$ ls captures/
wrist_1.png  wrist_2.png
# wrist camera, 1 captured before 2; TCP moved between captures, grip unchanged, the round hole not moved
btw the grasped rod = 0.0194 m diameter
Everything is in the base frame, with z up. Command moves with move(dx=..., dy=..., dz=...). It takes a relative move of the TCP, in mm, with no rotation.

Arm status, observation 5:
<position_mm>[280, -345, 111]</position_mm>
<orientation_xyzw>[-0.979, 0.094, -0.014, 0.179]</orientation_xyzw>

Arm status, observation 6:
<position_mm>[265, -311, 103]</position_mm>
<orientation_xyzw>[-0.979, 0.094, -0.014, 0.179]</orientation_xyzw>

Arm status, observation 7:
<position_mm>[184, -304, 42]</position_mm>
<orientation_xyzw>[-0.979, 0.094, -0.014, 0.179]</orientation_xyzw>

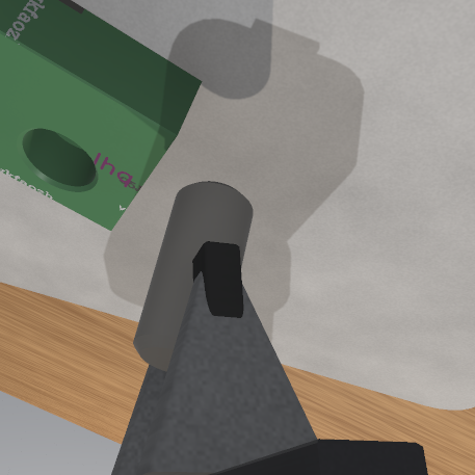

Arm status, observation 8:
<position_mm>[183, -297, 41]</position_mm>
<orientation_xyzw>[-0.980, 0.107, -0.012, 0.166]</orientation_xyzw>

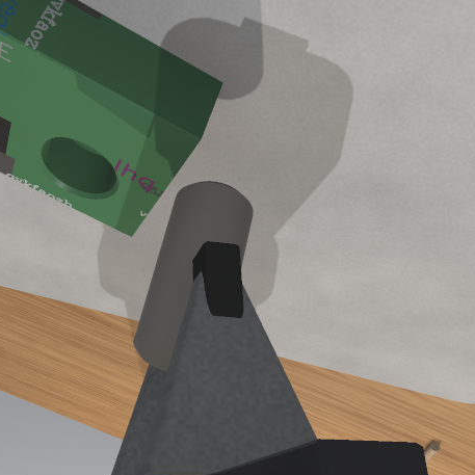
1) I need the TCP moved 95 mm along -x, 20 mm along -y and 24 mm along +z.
move(dx=-95, dy=-20, dz=24)
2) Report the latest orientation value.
[-0.980, 0.107, -0.012, 0.166]
